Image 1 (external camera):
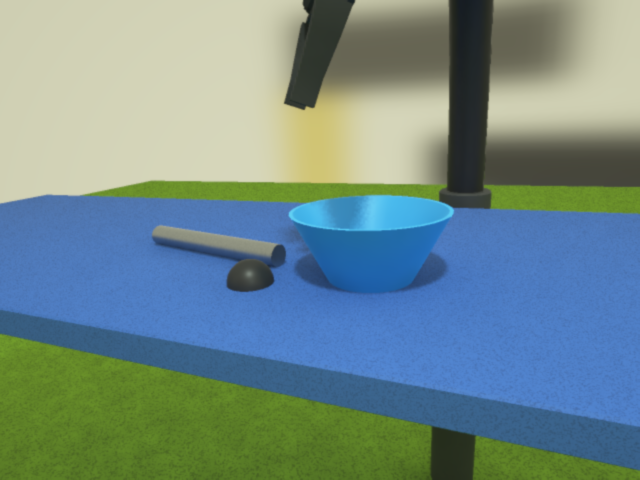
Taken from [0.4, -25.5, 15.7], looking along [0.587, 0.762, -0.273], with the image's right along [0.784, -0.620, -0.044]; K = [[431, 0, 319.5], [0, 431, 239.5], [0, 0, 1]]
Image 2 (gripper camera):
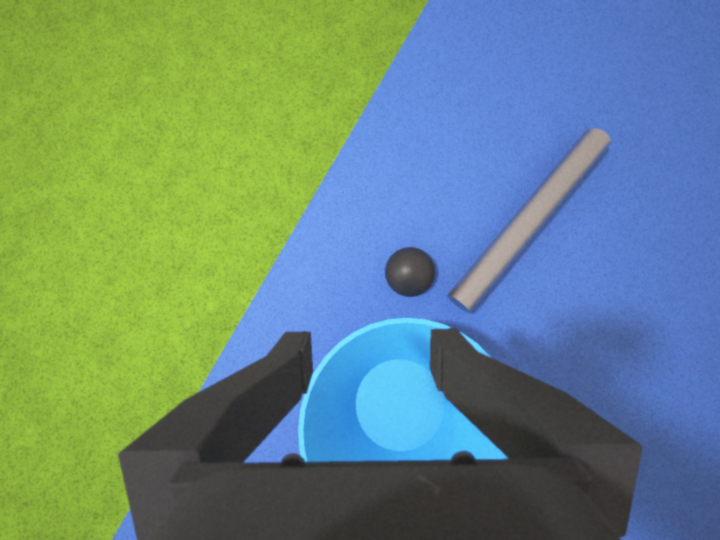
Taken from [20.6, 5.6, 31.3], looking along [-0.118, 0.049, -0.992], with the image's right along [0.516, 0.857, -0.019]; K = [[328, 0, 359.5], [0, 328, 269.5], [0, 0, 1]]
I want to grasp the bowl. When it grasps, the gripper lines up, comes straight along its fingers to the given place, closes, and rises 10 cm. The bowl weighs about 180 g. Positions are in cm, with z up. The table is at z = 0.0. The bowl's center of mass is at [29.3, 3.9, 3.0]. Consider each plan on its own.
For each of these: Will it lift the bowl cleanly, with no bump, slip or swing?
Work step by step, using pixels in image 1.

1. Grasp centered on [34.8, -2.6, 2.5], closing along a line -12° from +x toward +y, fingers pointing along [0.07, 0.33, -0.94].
Open fingertips: [438, 258] and [479, 249]
Their height above the table: 2.5 cm
Way in: a finger hits the bowl at [444, 219].
Answer: No.

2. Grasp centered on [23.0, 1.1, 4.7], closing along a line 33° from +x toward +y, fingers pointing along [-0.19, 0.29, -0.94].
Open fingertips: [330, 261] and [347, 243]
Their height above the table: 4.7 cm
Way in: clear.
The fingers overlap it by 2.6 cm from their tips.
Width at the pads: 1.4 cm
Once gripped, the pads press on it about 25° from head-on.
Weight: about 180 g
Center of mass: [369, 247]
That's more twist than the pads can resist.
Answer: No.
